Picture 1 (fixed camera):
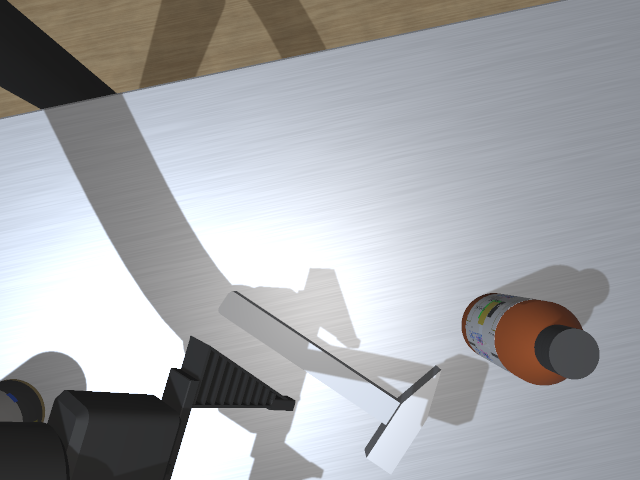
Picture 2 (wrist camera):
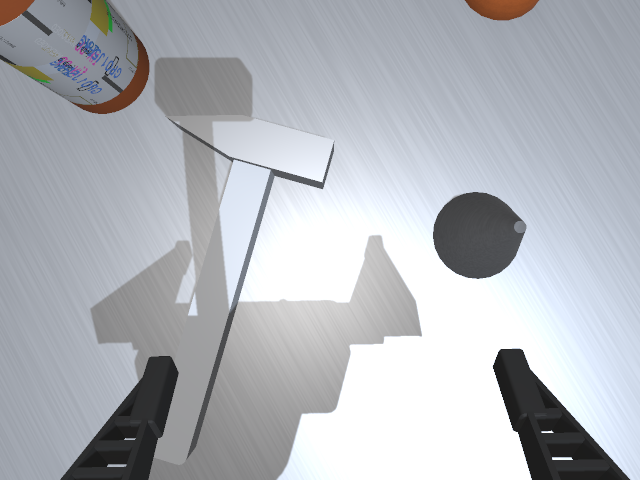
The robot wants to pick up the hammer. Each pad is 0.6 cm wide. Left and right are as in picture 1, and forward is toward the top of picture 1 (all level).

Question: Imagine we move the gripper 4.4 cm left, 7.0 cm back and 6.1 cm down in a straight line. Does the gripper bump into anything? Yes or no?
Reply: No
